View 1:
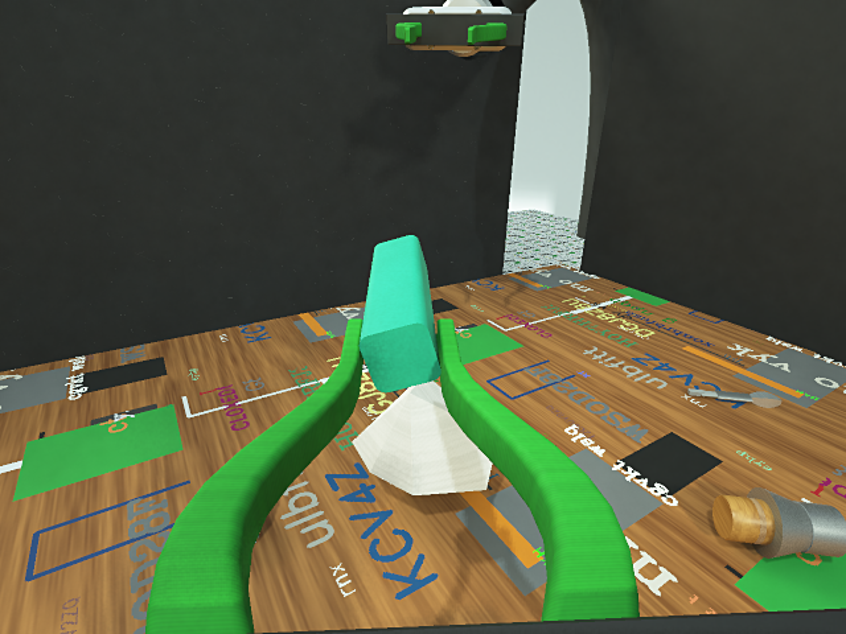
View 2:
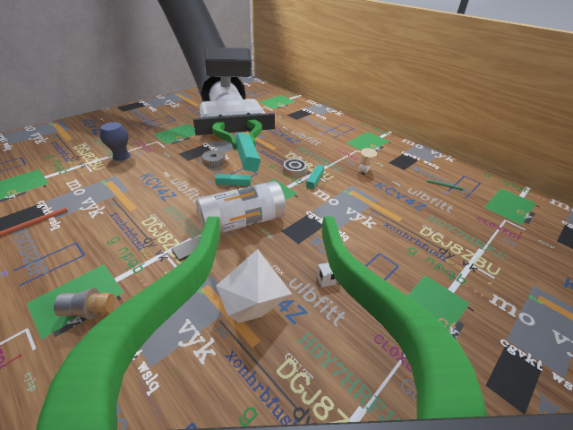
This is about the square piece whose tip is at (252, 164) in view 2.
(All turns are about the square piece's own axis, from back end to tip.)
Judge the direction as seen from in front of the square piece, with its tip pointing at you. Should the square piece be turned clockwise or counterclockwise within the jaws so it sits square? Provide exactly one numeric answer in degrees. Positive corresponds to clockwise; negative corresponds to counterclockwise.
-16.8
